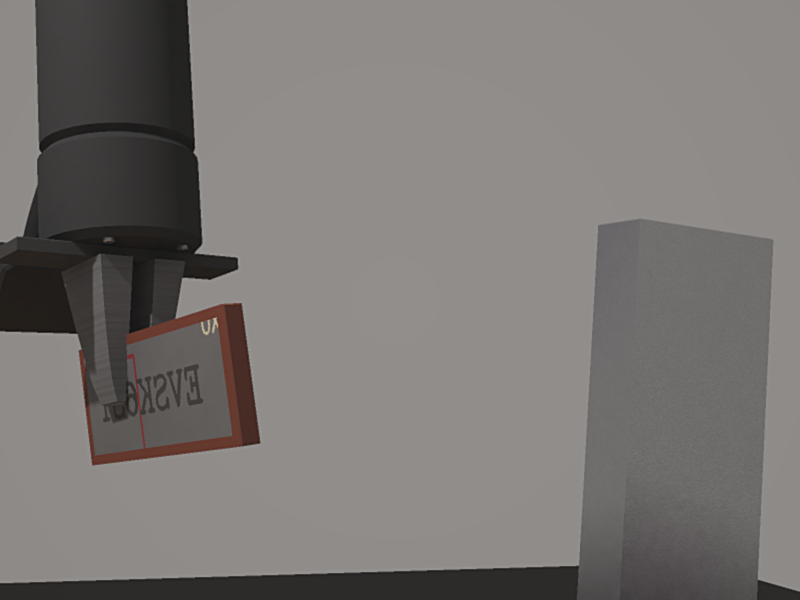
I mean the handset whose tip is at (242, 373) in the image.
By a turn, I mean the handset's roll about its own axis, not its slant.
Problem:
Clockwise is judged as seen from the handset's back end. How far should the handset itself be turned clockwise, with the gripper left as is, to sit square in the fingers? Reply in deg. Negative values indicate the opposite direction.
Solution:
-5

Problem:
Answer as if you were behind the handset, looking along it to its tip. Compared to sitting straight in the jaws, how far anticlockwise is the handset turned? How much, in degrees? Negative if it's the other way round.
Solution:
-5

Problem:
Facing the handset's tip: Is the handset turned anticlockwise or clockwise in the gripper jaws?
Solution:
anticlockwise
